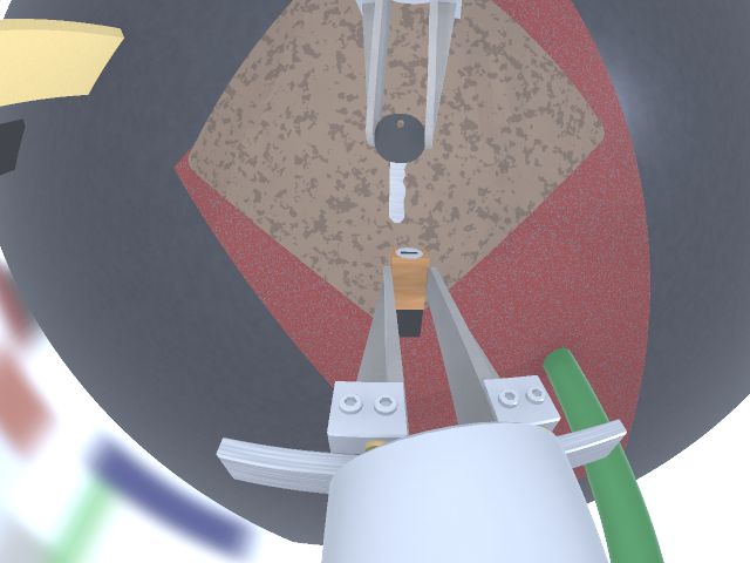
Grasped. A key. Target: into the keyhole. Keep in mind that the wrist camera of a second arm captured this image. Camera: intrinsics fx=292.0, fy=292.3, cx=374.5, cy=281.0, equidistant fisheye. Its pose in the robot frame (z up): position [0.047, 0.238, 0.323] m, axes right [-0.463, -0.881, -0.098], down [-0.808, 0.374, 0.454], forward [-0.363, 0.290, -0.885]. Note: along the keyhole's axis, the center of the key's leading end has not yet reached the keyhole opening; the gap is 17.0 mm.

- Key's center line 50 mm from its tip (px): [400, 125]
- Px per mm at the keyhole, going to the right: 1.8
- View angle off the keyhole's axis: 67.4°
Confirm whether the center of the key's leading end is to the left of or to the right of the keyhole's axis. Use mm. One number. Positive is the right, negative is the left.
-7.2
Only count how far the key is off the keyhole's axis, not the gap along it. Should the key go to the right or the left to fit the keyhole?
It should go to the right.
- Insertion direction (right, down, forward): [-0.02, 0.88, 0.48]
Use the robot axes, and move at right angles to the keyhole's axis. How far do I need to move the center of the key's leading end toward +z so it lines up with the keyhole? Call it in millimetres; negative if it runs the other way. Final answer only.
-0.2
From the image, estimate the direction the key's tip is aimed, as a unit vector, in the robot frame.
[-0.88, 0.47, -0.01]
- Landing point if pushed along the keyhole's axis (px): [396, 252]
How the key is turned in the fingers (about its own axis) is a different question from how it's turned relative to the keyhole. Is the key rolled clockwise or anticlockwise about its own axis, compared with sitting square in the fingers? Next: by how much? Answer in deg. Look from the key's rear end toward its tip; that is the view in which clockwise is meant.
Unclear from this view: probably between 11.0° clockwise and 22.0° anticlockwise. I'd look again from closer, or from another side.
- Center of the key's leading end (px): [397, 222]
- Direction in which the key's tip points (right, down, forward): [-0.01, 0.89, 0.47]
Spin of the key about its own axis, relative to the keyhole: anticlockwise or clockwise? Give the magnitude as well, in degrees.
Hard to tell from this view: probably between 27.0° clockwise and 6.0° anticlockwise. A closer look or another angle would help.
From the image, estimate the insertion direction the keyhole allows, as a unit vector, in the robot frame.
[-0.88, 0.48, -0.02]
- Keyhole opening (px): [409, 252]
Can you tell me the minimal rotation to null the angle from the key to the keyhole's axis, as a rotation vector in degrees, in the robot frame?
[0, -1, -1]
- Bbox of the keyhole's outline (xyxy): [400, 251, 418, 254]
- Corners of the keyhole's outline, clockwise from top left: [400, 251], [417, 252], [418, 254], [401, 253]
